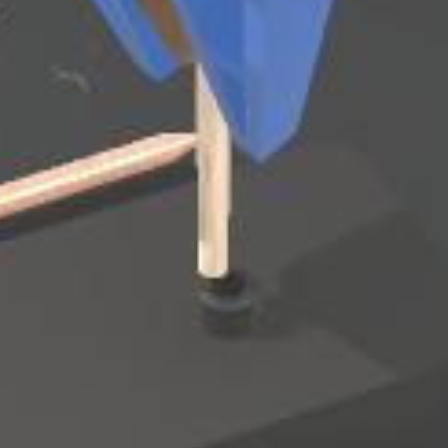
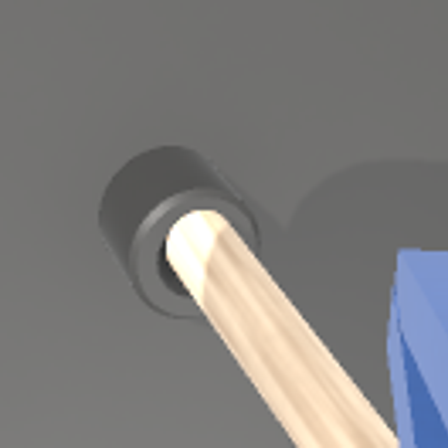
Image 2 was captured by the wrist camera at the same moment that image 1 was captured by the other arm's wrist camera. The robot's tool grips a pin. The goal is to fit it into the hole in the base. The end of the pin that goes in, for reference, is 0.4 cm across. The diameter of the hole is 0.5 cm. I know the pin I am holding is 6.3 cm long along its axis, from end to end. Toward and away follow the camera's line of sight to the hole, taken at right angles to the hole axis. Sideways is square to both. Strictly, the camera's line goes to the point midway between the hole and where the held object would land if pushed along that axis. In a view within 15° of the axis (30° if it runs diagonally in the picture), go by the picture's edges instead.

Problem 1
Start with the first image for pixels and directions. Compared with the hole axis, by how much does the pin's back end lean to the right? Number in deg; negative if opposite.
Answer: 0.0
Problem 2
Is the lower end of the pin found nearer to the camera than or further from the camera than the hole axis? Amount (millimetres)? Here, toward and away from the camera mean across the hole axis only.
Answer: Further, 1.0 mm
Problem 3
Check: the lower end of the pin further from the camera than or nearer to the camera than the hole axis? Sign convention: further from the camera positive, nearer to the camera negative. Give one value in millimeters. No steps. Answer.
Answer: 1.0
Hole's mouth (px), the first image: (228, 285)
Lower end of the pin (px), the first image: (213, 267)
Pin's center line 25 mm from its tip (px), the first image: (213, 130)
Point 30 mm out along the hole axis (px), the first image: (229, 120)
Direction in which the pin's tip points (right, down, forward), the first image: [0.13, 0.74, 0.66]
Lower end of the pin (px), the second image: (199, 243)
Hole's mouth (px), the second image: (197, 257)
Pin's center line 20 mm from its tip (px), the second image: (333, 425)
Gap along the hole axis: 2.4 mm
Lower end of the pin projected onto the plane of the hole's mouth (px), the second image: (185, 224)
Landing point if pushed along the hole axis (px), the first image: (213, 279)
